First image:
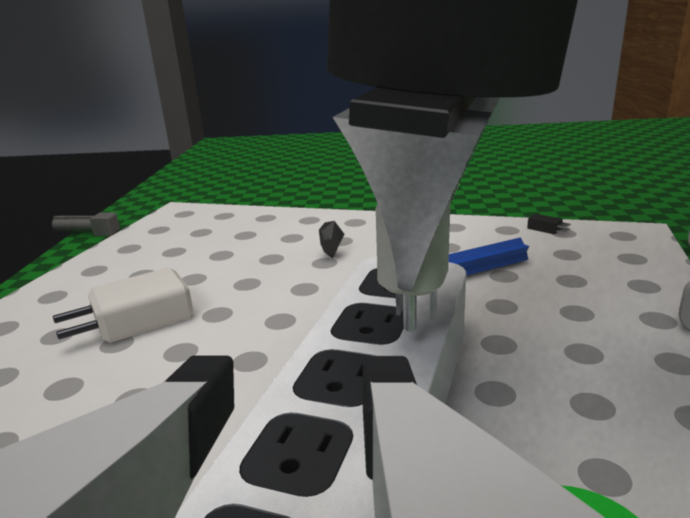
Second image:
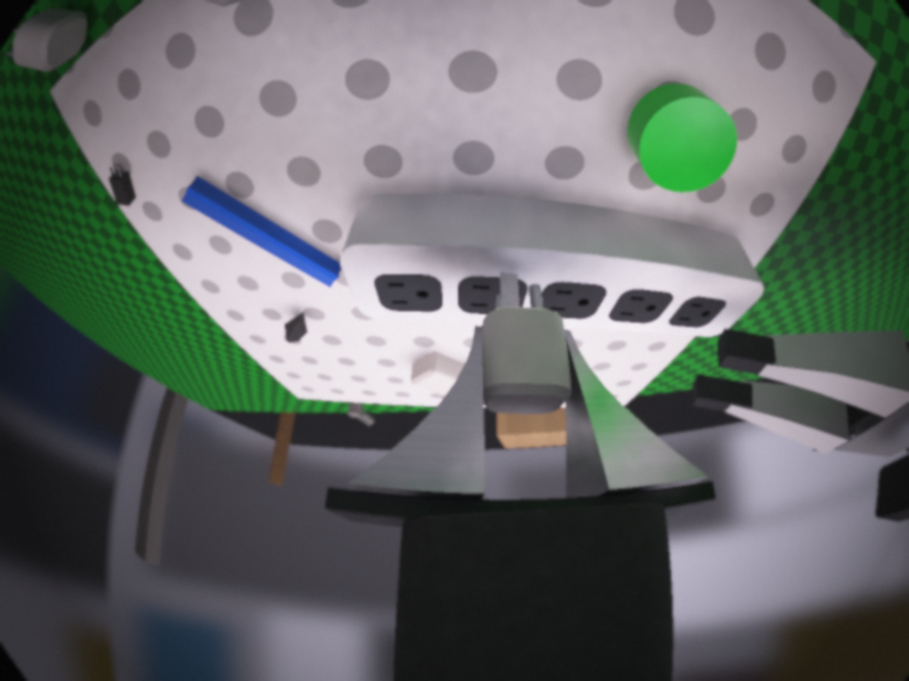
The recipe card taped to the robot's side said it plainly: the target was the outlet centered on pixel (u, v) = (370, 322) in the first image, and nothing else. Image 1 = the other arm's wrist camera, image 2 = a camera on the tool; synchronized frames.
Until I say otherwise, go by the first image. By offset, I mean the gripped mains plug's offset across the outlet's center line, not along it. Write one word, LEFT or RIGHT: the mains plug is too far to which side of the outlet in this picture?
RIGHT
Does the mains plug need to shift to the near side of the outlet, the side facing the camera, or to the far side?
far
